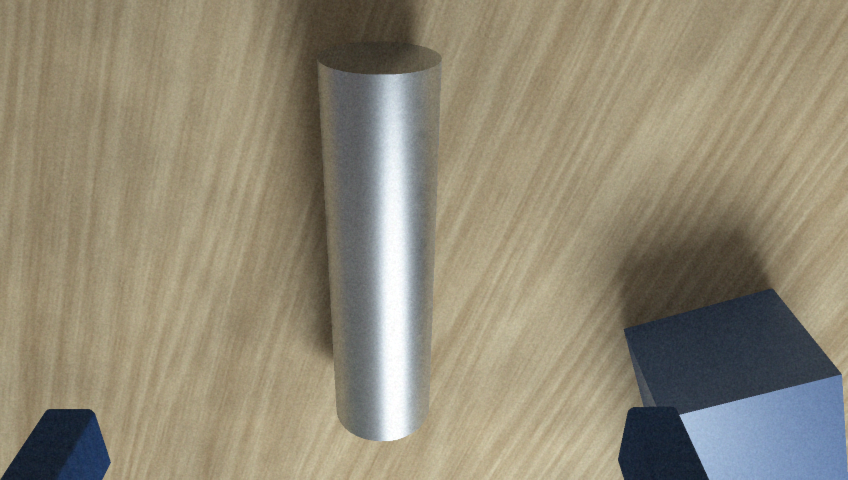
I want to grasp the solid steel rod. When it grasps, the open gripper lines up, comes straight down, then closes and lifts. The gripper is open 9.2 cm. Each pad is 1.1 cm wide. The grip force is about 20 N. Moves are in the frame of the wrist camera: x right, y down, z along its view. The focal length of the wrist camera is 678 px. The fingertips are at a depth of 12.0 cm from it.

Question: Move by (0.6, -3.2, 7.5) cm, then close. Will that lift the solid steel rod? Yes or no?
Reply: Yes

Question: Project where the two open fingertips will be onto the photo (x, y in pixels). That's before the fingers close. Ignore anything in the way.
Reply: (245, 248) and (565, 247)
